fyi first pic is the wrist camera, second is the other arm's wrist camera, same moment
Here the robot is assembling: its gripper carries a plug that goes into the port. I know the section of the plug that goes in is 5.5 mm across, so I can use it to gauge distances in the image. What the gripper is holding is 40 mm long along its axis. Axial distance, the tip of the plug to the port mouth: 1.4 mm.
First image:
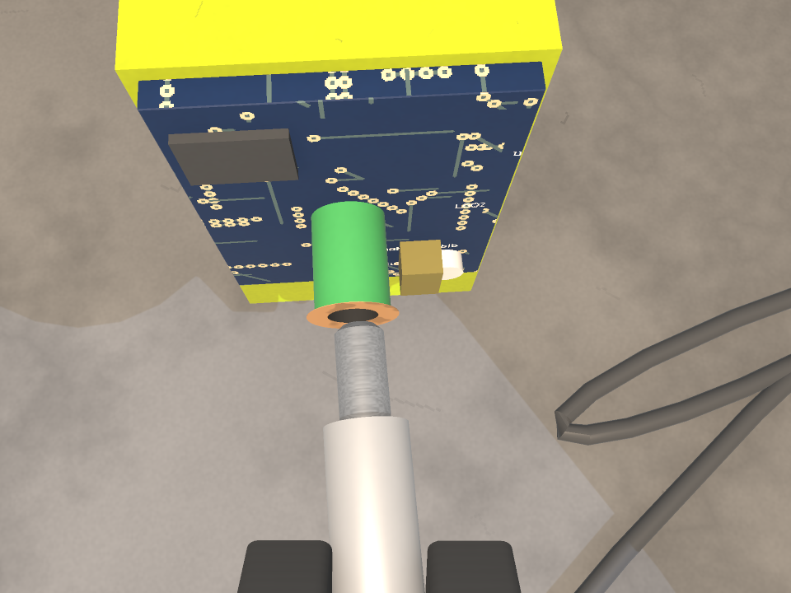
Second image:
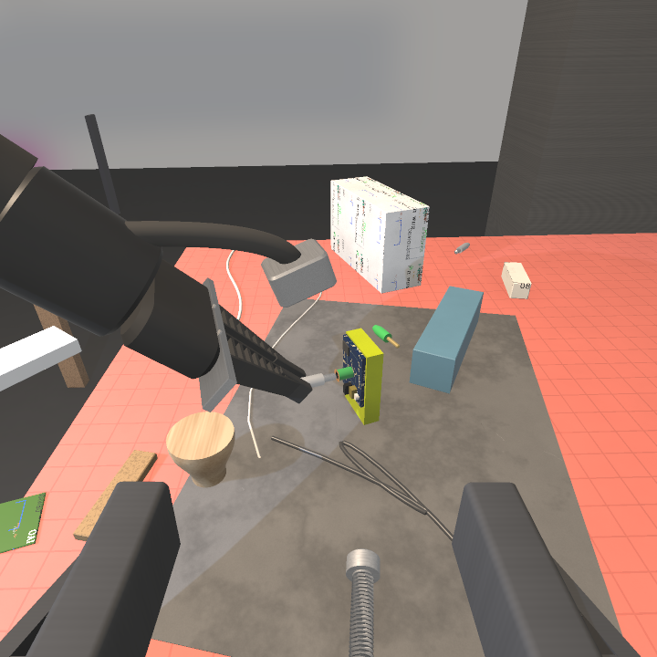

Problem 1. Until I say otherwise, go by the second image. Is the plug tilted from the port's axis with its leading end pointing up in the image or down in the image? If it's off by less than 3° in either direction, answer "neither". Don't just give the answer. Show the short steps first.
Leading end at (335, 376)
20 mm back along its center line: (311, 381)
If it were straight, that would be at (311, 382)
The difference has a component of 0.6 px up in the image
At about 1.34 px/mm, that's 0.6 / 1.34 = 0.4 mm
Its tail end leans asin(0.4 / 20) = 1° that way, so its leading end points down in the image
Answer: neither

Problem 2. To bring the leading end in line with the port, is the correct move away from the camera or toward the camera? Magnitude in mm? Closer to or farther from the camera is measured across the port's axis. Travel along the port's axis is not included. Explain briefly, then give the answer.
The second image: leading end at (335, 376), port at (337, 375)
The first image: leading end at (358, 326), port at (353, 315)
Let g be the gap along the axis, d the offset away from the second image's camera, and s the offset downward in the second image
s ≈ 0.2 mm
In the second image it looks 1.1 mm out along the axis: 0.95 g + 0.3 d = 1.1
In the first image it looks 0.5 mm across the axis (right is positive): -0.75 d + 0.66 s = 0.5
Solving: g = 1.3 mm, d = -0.5 mm
Answer: away, 0.5 mm

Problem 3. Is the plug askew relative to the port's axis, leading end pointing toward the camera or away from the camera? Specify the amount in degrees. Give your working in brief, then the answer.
If it were straight, the plug would be seen about 72° from end-on
It's seen about 70° from end-on
Its tail end leans 72 - 70 = 2° toward the camera, so its leading end points away from the camera
Answer: away, 2°
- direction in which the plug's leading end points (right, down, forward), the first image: [-0.09, -0.93, 0.34]
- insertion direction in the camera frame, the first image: [-0.07, -0.95, 0.30]
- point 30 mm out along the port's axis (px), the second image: (299, 384)
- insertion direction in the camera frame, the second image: [0.93, -0.20, 0.30]
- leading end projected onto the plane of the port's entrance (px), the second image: (337, 375)
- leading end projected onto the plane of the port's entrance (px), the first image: (357, 315)
